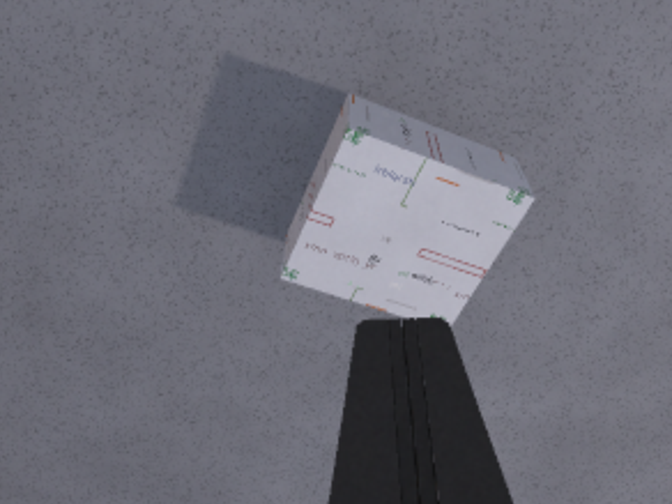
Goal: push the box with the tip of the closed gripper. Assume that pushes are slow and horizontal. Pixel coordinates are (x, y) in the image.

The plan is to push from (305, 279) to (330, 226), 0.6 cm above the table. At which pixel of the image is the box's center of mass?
(400, 217)

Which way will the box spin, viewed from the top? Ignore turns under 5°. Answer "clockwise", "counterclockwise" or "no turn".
clockwise
